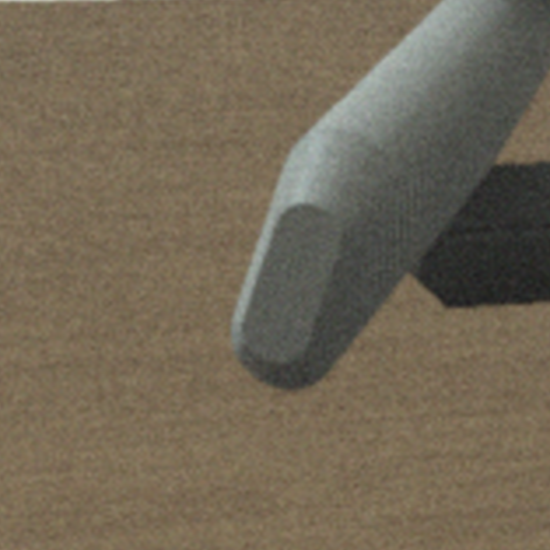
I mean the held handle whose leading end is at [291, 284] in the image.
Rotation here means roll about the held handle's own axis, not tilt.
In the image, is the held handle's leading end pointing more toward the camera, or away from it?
toward

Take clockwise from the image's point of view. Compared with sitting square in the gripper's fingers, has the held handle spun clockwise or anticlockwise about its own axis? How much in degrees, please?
15° clockwise

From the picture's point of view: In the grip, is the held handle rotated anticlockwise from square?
no
